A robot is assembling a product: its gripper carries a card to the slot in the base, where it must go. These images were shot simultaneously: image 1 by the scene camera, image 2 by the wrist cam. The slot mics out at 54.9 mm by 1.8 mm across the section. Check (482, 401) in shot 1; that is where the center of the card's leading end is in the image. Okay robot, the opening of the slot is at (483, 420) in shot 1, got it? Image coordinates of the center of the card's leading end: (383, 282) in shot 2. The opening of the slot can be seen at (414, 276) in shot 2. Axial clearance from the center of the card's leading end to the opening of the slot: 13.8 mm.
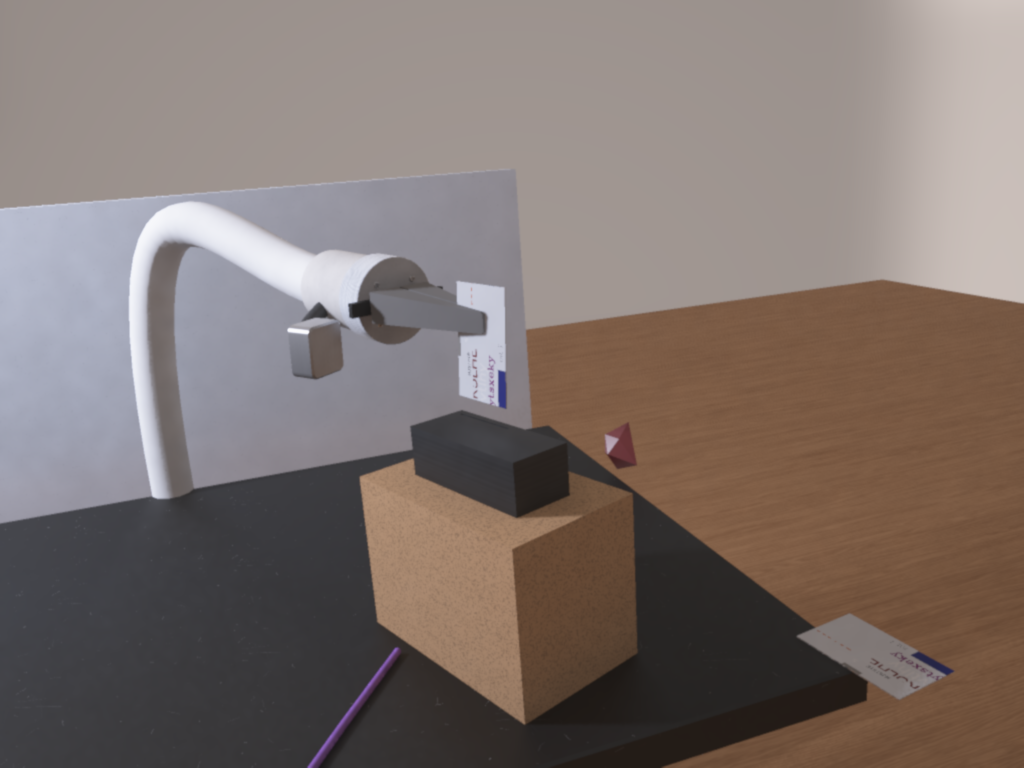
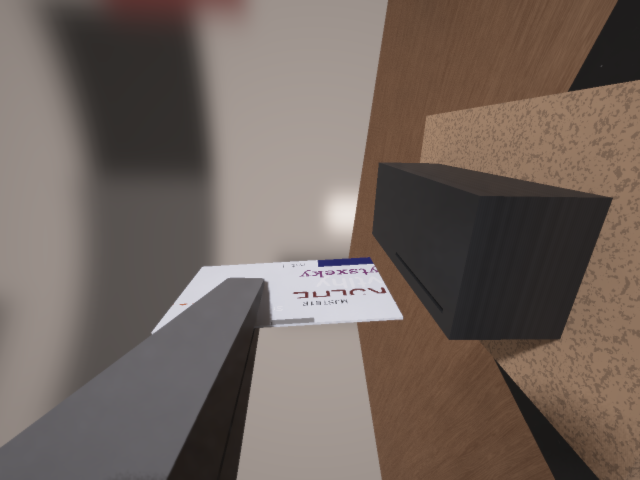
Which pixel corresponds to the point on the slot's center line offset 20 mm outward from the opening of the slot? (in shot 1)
(481, 394)
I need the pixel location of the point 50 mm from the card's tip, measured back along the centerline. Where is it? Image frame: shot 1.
(481, 334)
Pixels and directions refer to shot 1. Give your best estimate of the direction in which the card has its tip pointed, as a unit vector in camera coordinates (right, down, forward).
[0.01, 0.97, 0.23]
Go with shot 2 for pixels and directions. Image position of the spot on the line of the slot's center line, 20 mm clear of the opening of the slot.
(368, 276)
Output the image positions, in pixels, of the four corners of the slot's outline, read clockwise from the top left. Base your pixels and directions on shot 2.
(396, 252), (442, 308), (441, 312), (395, 255)
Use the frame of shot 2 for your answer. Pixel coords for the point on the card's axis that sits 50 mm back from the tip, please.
(266, 288)
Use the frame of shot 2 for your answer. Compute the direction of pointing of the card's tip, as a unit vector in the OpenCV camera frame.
[1.00, -0.06, 0.01]
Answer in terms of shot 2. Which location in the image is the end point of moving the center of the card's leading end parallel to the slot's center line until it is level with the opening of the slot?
(415, 282)
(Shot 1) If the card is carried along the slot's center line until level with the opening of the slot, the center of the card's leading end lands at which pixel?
(484, 419)
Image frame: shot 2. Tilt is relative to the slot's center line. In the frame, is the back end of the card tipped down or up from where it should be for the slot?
down
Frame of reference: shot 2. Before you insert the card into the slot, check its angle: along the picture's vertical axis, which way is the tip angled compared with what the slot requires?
Up
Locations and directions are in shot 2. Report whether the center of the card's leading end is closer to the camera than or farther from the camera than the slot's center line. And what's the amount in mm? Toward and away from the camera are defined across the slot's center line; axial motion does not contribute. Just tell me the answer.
closer, 1 mm
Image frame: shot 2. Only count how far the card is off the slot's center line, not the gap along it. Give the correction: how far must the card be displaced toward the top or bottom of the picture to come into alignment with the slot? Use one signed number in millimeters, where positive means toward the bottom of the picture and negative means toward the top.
-2 mm
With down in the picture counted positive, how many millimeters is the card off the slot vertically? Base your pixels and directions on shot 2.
2 mm
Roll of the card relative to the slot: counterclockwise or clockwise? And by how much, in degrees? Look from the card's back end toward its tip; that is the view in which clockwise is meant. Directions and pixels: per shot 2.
0°
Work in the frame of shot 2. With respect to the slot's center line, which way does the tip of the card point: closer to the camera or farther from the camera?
closer
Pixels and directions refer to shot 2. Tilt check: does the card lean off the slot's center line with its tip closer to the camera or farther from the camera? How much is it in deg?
closer, 2°
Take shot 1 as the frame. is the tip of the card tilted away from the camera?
no
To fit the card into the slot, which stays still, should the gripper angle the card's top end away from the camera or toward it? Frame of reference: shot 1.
Angle the top end 2 degrees toward the camera.
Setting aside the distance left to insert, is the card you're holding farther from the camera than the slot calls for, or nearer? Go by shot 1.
Farther
